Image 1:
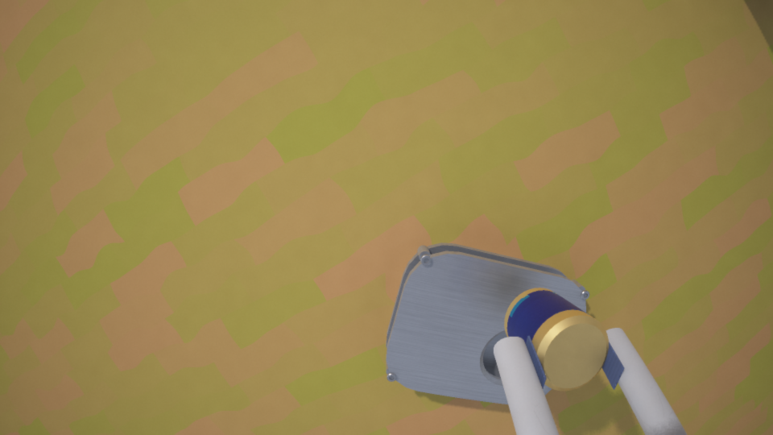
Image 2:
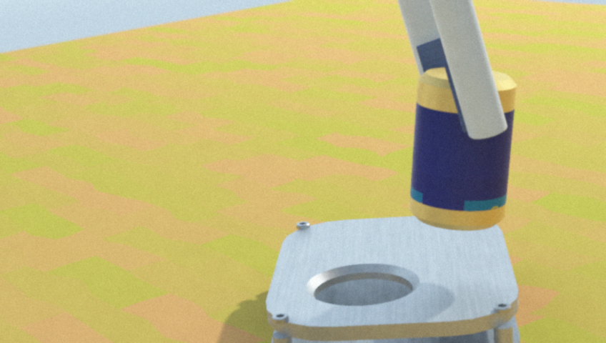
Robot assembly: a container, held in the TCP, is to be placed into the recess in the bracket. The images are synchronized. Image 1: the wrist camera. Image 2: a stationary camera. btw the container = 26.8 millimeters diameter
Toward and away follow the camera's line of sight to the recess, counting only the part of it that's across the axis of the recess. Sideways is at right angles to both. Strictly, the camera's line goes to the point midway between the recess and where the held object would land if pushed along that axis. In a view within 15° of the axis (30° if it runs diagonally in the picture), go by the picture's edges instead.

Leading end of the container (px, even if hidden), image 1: (533, 318)
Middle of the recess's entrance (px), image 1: (513, 357)
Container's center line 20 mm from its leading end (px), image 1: (552, 334)
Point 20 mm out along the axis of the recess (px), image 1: (525, 380)
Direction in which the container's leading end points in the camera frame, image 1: [-0.01, -0.08, 1.00]
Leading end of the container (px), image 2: (456, 218)
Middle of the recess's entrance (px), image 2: (362, 283)
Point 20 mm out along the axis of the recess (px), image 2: (357, 216)
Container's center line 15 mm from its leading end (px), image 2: (460, 166)
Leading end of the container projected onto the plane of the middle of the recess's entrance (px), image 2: (458, 271)
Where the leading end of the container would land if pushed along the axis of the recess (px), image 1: (522, 303)

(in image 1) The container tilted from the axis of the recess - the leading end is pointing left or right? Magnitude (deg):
4 degrees left

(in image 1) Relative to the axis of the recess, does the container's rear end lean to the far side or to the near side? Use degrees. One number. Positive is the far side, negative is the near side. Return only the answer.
-6

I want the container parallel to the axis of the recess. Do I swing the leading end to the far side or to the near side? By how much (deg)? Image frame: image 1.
6 degrees to the near side

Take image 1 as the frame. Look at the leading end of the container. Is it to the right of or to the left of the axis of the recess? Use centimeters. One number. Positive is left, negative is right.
-1.67

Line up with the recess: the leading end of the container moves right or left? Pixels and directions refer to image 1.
Left

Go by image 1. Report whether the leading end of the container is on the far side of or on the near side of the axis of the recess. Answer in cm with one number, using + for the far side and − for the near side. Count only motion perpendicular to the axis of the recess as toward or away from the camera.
-2.24
